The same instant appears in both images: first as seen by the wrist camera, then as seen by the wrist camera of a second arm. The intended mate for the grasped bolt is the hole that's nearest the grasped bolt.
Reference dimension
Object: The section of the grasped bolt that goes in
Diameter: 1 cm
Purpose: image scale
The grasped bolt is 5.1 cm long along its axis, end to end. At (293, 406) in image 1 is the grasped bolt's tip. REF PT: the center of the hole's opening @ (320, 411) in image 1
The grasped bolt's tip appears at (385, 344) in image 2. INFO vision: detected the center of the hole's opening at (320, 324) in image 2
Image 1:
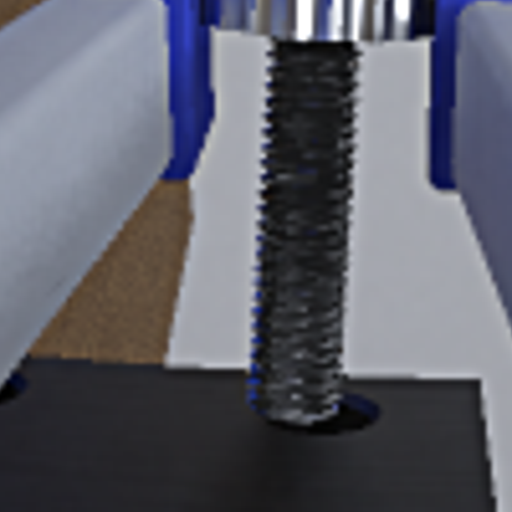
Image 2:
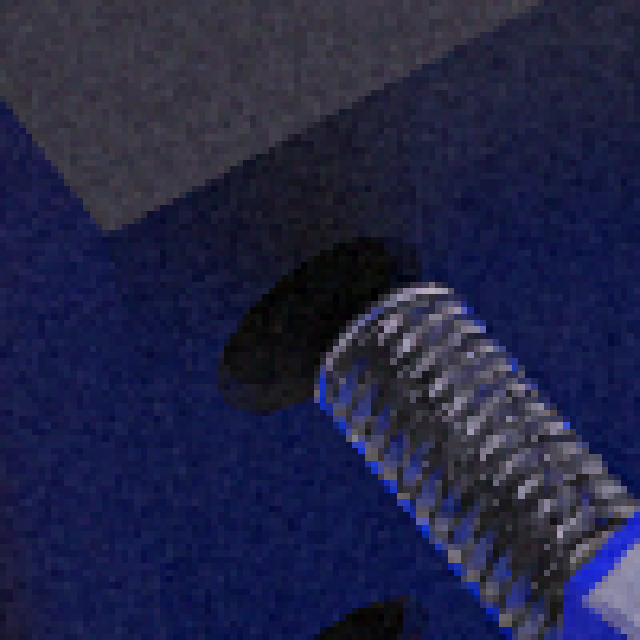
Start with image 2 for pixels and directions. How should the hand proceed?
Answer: Shift the grasped bolt 2.1 mm left and 3.6 mm to the near side. Then guide it straight in.
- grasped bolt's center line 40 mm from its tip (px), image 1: (315, 34)
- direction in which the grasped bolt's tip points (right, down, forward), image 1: [-0.07, 0.99, 0.08]
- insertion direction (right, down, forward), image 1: [-0.03, 1.00, 0.08]
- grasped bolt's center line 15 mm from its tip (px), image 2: (541, 532)
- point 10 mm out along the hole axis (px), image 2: (421, 452)
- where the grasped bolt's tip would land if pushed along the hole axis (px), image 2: (369, 325)
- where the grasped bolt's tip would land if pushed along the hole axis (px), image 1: (293, 420)
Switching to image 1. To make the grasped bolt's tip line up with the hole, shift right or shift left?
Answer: right
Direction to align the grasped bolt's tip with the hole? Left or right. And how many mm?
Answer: right, 2.9 mm
